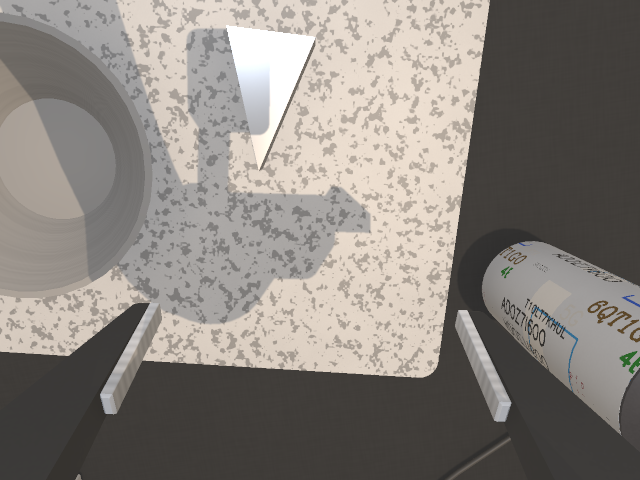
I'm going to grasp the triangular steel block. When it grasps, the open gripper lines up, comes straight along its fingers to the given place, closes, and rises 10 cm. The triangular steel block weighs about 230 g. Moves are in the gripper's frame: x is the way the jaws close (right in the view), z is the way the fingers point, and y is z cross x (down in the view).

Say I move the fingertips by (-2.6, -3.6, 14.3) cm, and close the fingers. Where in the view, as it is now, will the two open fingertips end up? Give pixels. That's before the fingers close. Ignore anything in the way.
(188, 57) and (332, 62)

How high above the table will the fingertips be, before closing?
3.4 cm

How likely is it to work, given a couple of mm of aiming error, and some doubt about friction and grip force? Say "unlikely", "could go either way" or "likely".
unlikely

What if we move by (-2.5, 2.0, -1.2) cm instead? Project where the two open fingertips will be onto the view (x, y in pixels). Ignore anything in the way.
(41, 416) and (341, 422)

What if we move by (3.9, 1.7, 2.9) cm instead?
(328, 301) and (549, 306)

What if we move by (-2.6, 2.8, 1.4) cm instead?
(95, 359) and (334, 364)

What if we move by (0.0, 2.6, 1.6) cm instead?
(190, 350) and (425, 355)

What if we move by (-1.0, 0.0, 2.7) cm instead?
(152, 251) and (392, 257)

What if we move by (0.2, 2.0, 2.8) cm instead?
(206, 307) and (427, 313)

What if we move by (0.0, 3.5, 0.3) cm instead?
(181, 413) and (430, 418)
